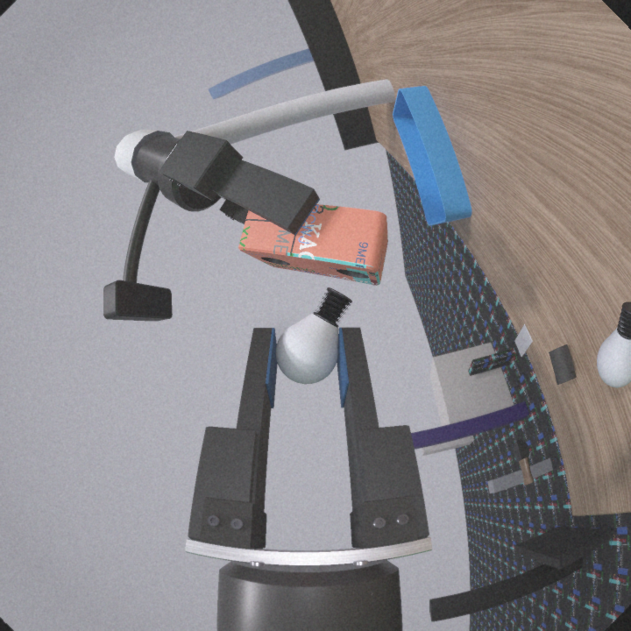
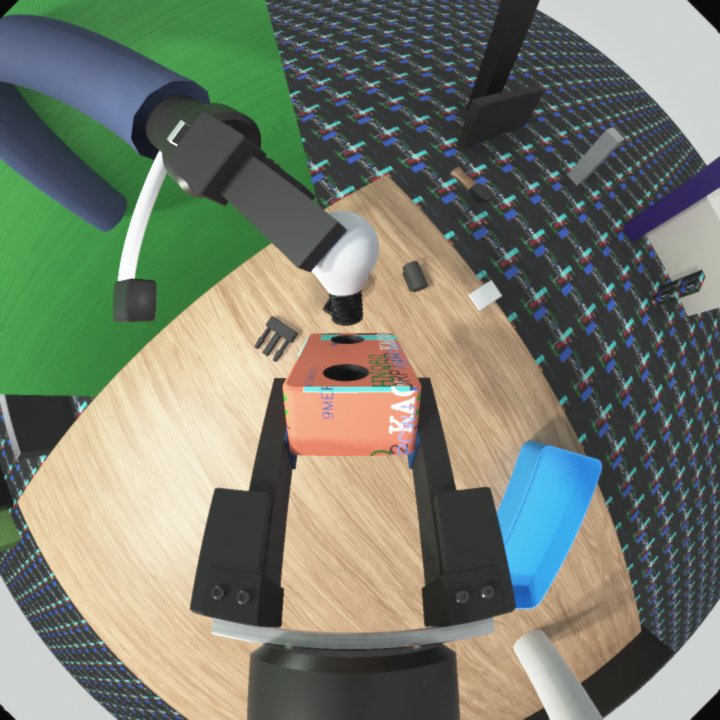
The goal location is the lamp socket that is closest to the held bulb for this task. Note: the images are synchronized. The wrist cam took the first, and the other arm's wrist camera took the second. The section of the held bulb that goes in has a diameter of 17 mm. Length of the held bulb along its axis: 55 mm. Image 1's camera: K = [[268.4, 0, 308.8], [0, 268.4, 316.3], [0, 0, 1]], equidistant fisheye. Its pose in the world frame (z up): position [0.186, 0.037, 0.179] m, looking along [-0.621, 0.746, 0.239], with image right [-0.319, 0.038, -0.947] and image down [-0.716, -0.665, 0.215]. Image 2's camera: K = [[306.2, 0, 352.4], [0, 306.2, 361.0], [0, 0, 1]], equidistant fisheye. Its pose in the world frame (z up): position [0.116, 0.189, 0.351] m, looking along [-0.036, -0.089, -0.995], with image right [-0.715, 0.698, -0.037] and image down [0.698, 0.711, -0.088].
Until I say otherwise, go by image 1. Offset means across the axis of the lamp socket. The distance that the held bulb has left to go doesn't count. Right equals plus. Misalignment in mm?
-4.5 mm
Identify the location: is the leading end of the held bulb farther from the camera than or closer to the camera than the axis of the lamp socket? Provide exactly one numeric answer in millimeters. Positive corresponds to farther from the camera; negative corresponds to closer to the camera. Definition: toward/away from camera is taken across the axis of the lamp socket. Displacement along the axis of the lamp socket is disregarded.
0.9
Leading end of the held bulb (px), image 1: [340, 294]
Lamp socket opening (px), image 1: [352, 274]
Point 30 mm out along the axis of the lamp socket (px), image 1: [341, 326]
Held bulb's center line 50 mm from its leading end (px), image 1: [296, 370]
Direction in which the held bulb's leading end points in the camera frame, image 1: [0.49, -0.87, -0.04]
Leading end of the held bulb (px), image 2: [347, 318]
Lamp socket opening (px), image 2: [347, 339]
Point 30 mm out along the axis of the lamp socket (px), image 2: [347, 284]
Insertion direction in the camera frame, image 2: [0.00, 0.94, 0.34]
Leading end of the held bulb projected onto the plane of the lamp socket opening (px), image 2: [347, 341]
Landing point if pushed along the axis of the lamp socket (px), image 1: [344, 272]
